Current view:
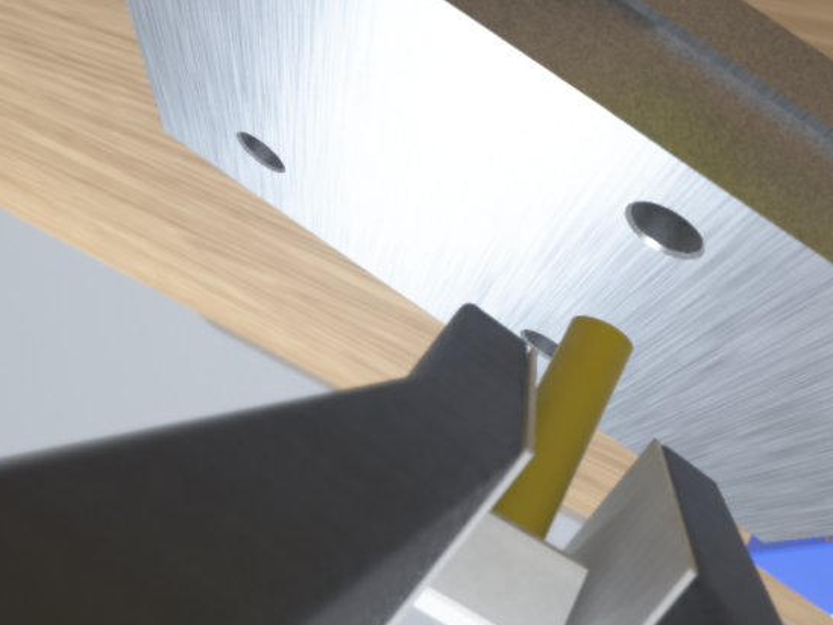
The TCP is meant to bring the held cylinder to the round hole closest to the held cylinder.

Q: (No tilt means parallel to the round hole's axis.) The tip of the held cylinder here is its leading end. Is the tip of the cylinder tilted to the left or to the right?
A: The tip is tilted to the left.
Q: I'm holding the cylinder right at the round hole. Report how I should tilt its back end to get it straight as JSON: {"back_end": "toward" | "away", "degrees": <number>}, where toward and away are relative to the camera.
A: {"back_end": "away", "degrees": 3}
